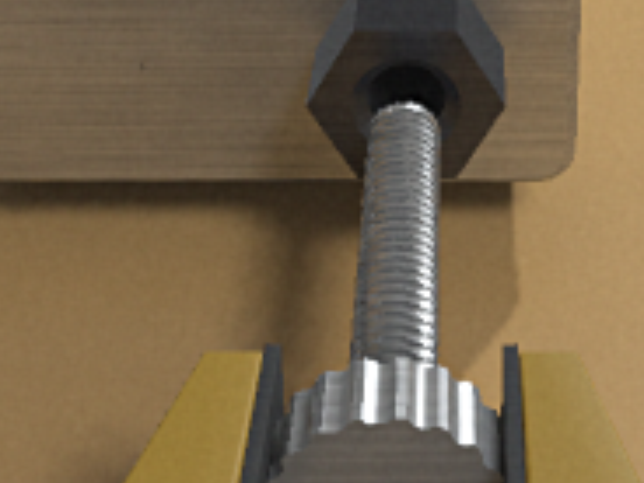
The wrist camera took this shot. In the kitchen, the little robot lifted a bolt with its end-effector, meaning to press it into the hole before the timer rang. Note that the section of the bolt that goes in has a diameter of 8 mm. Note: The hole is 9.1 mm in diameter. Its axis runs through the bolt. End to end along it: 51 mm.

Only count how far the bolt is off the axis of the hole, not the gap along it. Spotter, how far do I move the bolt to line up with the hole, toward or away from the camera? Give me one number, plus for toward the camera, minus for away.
-1 mm
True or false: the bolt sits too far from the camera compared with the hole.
False
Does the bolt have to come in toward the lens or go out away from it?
out
